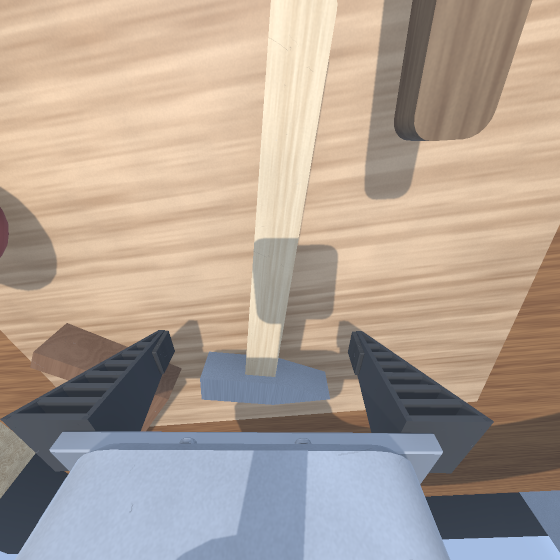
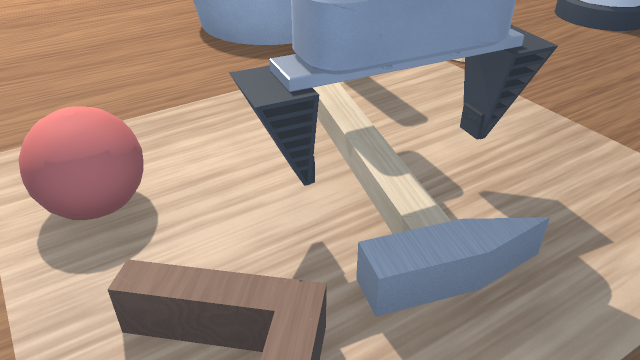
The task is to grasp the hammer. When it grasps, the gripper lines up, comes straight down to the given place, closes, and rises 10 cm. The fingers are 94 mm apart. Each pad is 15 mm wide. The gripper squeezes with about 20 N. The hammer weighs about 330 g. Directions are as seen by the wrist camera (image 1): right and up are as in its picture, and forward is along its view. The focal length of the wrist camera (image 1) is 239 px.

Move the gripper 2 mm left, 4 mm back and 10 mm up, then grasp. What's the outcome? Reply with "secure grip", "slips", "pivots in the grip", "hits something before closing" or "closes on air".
closes on air
